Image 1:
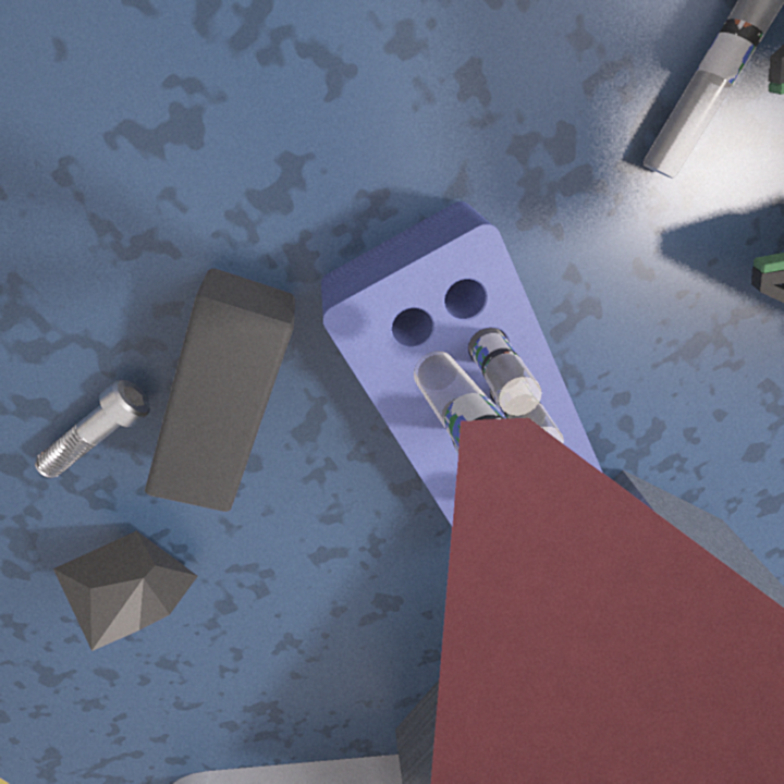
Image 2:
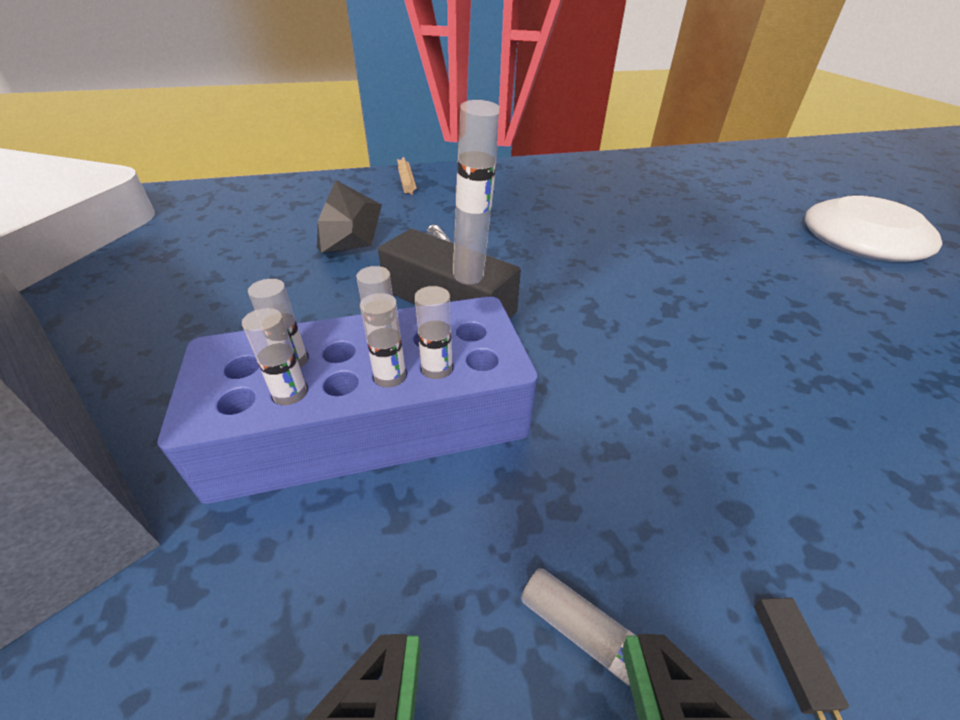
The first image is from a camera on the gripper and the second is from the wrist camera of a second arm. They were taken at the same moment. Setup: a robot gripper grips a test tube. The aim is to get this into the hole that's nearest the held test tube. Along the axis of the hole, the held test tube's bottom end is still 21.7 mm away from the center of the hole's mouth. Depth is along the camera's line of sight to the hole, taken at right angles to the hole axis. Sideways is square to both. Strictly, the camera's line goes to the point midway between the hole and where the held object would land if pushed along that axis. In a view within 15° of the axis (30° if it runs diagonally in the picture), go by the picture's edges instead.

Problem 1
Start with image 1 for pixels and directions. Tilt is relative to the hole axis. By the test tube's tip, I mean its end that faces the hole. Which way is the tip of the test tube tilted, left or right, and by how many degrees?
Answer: Left, 7 degrees

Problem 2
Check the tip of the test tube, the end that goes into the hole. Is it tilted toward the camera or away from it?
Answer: Away from it

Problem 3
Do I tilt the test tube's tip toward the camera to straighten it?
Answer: Yes.

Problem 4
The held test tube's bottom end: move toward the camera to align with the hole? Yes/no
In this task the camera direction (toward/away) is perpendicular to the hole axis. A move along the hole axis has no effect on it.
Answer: Yes

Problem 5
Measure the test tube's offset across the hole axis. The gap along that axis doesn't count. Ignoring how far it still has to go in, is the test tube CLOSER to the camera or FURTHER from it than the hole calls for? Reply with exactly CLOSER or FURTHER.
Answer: FURTHER
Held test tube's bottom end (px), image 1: [433, 370]
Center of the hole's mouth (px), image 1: [412, 328]
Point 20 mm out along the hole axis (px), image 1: [427, 364]
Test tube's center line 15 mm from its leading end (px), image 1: [455, 398]
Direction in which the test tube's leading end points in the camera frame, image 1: [-0.21, -0.39, 0.90]
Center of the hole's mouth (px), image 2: [471, 331]
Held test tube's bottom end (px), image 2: [468, 275]
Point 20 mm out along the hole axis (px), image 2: [471, 279]
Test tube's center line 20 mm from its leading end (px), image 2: [472, 215]
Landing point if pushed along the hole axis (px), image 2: [468, 332]
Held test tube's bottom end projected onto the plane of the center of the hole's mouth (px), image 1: [417, 330]

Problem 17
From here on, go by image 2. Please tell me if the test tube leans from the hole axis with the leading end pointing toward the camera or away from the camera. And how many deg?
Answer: Away, 6 degrees

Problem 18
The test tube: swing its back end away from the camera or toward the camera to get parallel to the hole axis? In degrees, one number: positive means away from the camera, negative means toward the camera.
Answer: +6

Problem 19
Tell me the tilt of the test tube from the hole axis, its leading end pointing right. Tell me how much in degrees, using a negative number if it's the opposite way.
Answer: -4

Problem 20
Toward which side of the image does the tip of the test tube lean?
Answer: Left
